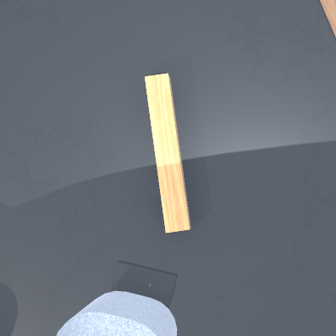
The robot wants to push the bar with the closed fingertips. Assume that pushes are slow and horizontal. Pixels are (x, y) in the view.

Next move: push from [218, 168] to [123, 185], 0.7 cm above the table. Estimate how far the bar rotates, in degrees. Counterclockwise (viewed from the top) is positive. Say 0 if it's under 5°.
-46
